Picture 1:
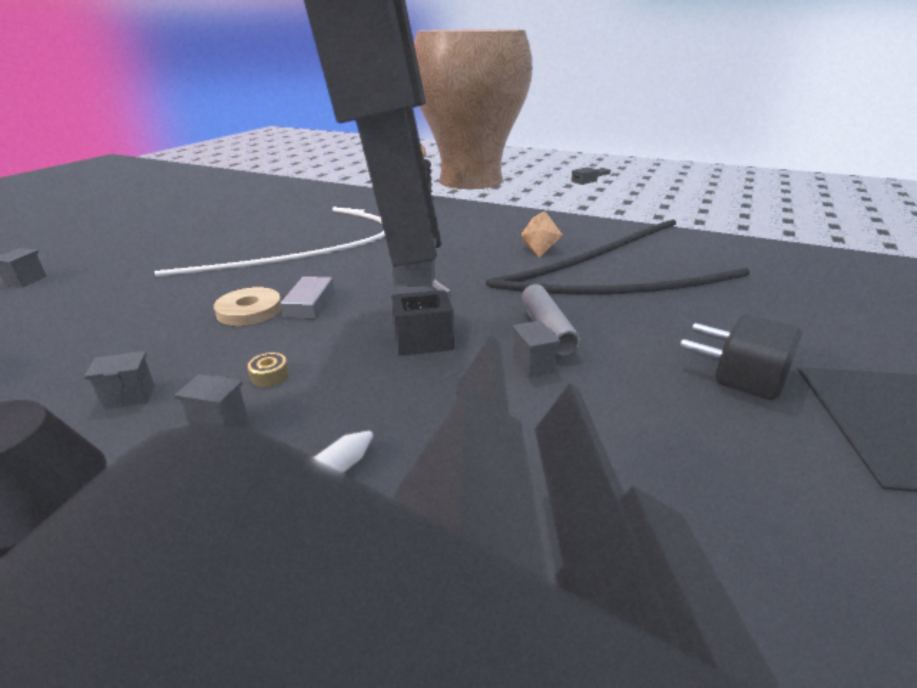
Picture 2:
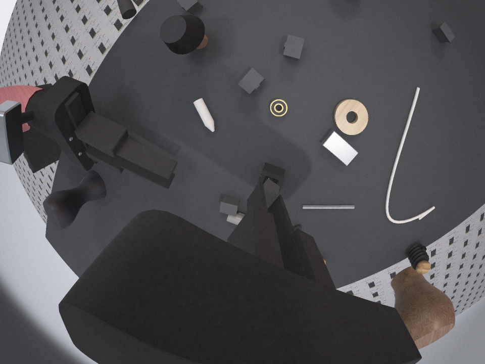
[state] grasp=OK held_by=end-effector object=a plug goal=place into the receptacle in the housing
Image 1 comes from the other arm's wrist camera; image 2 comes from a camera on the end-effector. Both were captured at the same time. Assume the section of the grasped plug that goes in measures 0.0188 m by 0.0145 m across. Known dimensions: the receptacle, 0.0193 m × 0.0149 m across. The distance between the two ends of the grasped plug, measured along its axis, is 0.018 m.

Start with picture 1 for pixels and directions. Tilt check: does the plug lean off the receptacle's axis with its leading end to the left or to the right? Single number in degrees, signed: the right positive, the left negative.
0
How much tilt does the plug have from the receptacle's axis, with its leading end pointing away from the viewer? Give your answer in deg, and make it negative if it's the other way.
4
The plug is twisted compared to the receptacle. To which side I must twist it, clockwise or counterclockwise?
Counterclockwise
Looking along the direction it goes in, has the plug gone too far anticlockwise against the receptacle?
No
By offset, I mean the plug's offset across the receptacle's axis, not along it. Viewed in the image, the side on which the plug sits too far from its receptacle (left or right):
Left
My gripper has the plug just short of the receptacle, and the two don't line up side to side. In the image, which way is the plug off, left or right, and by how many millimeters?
Left, 3 mm
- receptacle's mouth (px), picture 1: (421, 302)
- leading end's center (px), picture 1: (414, 279)
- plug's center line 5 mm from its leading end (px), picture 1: (414, 270)
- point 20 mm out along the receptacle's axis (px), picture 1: (419, 265)
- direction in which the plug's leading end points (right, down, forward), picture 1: [0.00, 0.82, 0.57]
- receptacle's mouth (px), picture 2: (269, 185)
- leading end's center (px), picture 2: (268, 189)
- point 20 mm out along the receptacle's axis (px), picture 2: (267, 195)
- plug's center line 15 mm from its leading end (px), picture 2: (266, 196)
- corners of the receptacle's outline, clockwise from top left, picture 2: (265, 175), (279, 180), (272, 195), (259, 191)
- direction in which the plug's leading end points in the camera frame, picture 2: [0.27, -0.41, 0.87]
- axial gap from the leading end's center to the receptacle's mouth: 13 mm
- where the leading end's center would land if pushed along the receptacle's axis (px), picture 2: (269, 183)
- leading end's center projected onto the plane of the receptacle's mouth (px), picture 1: (416, 303)
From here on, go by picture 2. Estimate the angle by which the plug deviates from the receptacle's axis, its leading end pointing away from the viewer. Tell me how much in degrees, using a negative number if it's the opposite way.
1
